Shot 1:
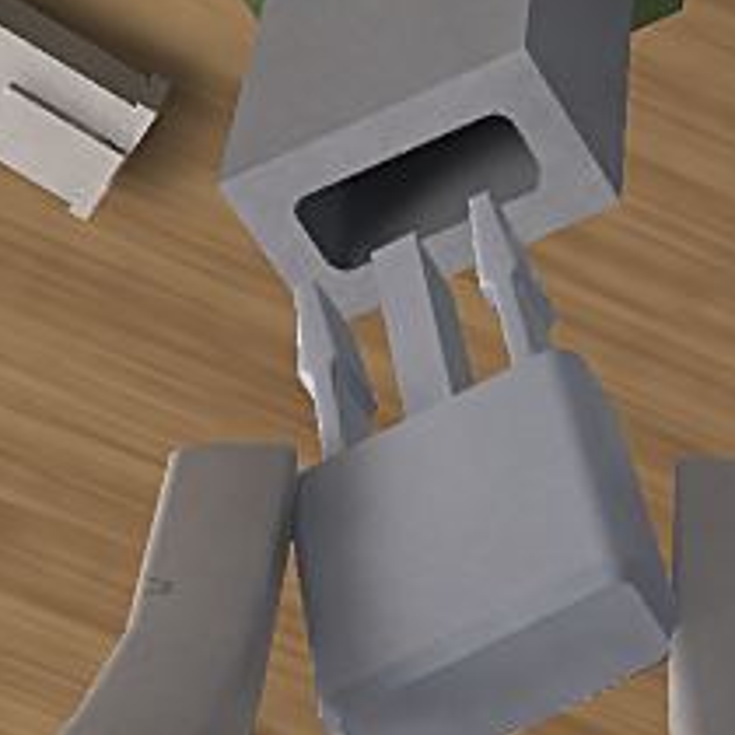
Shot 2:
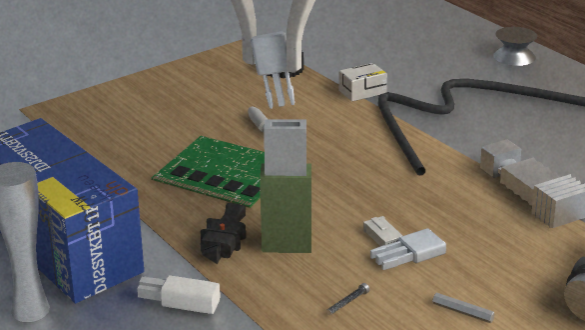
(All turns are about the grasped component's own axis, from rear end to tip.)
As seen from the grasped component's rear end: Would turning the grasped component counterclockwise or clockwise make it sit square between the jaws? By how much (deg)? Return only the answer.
Clockwise, 26 degrees

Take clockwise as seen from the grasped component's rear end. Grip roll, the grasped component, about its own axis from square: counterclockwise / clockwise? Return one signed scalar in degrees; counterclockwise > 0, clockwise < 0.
26
